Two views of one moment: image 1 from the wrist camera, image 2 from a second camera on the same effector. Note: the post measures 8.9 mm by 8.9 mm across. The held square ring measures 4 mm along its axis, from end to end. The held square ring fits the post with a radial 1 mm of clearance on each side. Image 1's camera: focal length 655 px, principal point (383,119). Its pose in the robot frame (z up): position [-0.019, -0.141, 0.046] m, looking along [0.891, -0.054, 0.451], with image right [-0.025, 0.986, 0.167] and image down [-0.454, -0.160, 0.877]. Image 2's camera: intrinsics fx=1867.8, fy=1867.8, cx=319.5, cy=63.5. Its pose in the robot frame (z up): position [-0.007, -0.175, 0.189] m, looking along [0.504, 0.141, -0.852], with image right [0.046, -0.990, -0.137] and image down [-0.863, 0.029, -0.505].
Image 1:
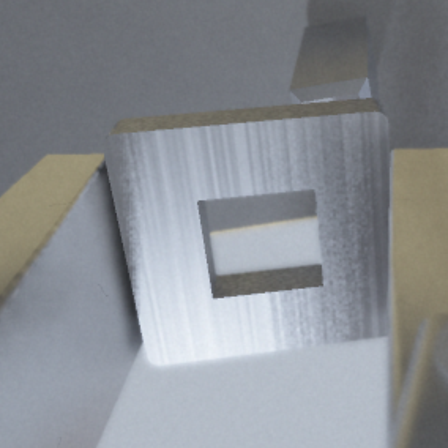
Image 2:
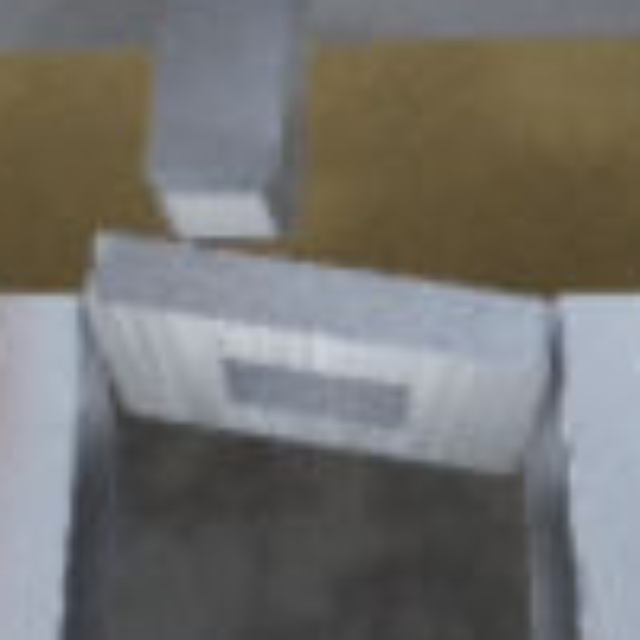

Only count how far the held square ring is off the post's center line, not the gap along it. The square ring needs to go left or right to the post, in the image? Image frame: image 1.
Right
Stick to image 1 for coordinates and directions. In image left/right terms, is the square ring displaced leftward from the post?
Yes
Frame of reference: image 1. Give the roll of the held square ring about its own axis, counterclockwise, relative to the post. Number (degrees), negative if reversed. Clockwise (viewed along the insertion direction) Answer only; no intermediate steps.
-8
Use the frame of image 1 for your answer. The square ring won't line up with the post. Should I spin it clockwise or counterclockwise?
Spin it 8° counterclockwise.
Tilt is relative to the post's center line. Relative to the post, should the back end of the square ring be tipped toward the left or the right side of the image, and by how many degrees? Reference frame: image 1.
Toward the left side, 5 degrees
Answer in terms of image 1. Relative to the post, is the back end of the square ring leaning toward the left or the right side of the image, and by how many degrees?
Toward the right side, 5 degrees
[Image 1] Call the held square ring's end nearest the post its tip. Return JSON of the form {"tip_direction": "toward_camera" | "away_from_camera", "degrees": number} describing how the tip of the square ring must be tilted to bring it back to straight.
{"tip_direction": "toward_camera", "degrees": 7}
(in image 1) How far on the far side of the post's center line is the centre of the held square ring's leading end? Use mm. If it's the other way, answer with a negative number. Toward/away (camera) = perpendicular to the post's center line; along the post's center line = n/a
+8
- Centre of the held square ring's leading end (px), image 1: (263,223)
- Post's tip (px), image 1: (335,123)
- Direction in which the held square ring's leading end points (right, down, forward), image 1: [-0.14, -0.35, 0.93]
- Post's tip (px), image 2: (221,217)
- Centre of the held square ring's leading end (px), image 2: (326,327)
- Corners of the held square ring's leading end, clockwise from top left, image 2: (94,224), (560,297), (519,412), (140,351)
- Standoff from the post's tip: 10 mm
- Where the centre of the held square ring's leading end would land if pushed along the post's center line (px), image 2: (333,179)
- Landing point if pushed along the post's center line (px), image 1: (275,172)
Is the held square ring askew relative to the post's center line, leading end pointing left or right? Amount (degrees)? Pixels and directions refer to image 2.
7° right
